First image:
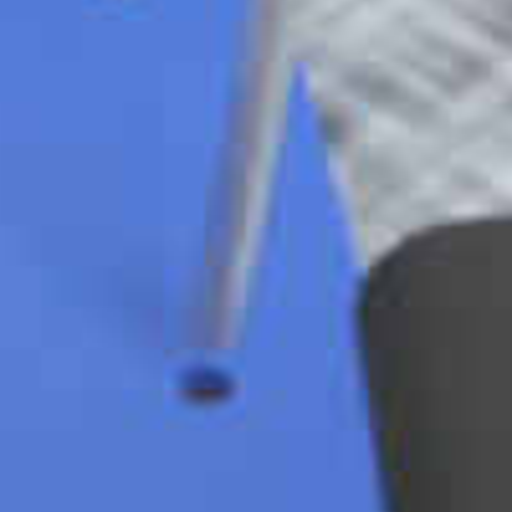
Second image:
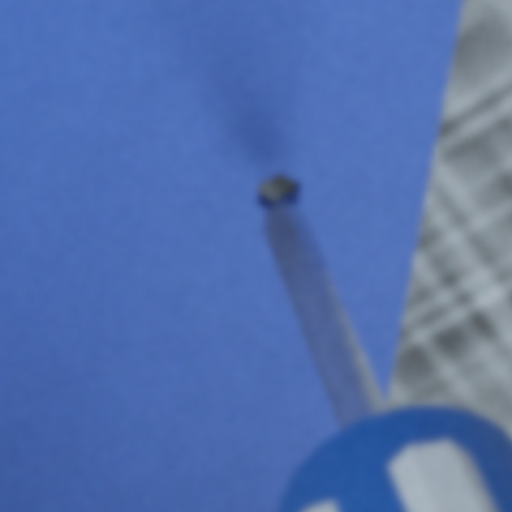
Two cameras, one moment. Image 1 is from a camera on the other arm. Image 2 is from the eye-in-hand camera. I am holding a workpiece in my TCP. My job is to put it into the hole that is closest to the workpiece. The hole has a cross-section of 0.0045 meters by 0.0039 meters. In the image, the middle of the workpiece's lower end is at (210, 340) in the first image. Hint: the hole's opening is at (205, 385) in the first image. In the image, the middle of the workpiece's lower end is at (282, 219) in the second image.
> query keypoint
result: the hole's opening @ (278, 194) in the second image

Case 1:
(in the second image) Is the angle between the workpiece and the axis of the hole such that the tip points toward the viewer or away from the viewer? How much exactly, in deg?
Away, 7 deg

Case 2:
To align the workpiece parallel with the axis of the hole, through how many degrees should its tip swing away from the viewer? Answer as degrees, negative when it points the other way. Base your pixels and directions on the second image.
-7

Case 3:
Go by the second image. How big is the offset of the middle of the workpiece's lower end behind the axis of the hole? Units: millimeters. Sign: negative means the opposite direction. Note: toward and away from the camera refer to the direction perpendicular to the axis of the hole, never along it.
-0.2

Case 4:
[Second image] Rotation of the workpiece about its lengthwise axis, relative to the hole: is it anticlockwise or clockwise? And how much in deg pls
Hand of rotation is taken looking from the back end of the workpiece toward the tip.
Can't tell exactly from this view: probably between 21 deg clockwise and 7 deg anticlockwise. I'd look again from closer, or from another side.

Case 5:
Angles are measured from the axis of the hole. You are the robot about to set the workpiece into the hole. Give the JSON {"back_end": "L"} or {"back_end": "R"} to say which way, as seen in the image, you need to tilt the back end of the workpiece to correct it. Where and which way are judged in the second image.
{"back_end": "L"}

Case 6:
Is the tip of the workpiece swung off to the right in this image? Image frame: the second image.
No.

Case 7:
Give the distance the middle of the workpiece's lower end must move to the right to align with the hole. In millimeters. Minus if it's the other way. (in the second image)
0.0
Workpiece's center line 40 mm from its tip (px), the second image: (369, 431)
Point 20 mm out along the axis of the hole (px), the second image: (294, 315)
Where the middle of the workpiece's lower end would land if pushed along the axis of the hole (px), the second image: (278, 192)
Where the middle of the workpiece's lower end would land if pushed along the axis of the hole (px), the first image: (204, 383)
